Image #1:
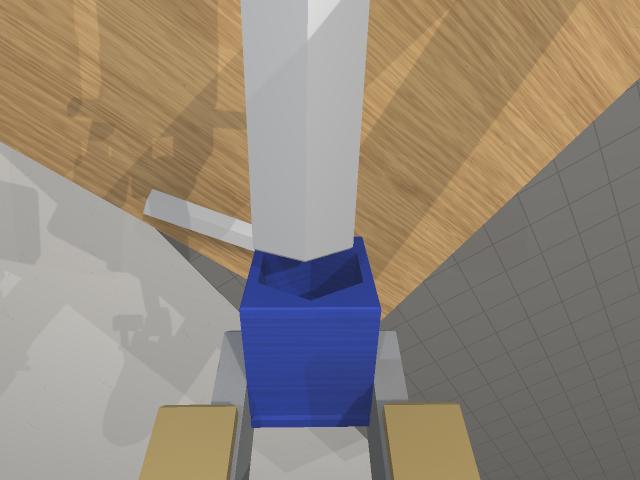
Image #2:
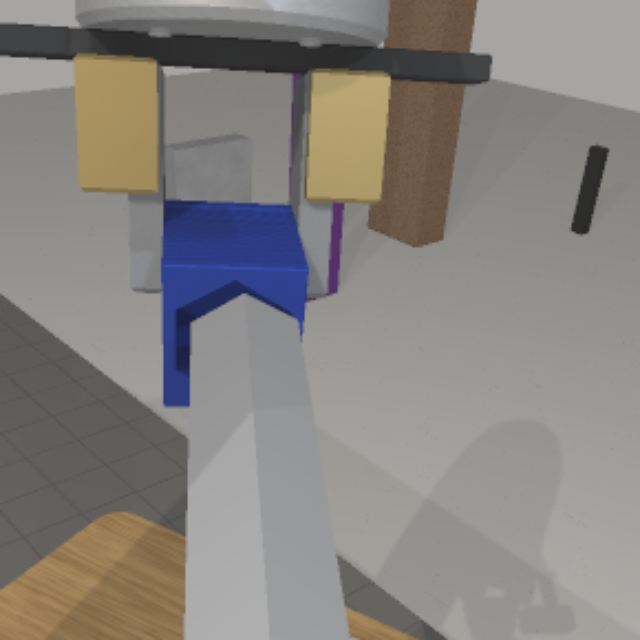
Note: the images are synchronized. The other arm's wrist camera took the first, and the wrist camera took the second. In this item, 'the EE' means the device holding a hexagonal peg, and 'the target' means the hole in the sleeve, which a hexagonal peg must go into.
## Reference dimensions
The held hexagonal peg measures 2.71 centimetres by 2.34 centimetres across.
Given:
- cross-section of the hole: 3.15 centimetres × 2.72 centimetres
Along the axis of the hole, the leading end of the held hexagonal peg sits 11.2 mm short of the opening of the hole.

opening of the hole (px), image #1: (310, 266)
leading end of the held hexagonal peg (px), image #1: (302, 238)
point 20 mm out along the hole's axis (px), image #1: (310, 198)
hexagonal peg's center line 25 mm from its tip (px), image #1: (303, 136)
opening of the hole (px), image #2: (233, 342)
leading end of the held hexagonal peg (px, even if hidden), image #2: (245, 346)
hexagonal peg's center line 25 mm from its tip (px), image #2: (249, 411)
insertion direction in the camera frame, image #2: [-0.09, -0.63, 0.77]
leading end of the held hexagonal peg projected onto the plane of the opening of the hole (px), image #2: (242, 323)
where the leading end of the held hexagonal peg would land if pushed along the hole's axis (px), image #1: (302, 276)

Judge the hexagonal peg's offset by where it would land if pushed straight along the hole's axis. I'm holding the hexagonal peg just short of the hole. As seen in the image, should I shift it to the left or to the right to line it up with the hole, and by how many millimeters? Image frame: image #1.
To the right, 2 mm

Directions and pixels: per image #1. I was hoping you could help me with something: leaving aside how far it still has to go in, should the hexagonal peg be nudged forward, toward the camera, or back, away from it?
back

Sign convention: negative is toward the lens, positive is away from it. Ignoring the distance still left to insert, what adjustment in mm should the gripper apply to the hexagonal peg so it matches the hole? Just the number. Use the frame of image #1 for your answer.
5

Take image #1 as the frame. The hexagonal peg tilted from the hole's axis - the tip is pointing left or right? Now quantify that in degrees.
1° left

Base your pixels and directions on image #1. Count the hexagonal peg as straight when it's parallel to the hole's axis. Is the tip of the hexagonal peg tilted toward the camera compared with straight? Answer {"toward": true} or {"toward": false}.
{"toward": true}

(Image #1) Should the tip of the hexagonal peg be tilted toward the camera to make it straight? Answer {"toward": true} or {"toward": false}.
{"toward": false}

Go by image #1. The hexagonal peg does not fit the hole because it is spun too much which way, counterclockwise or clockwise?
counterclockwise

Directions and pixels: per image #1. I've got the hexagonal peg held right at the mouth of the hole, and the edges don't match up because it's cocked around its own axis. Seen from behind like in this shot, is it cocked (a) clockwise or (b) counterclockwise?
b

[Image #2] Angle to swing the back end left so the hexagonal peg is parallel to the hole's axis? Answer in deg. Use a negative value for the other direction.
-1
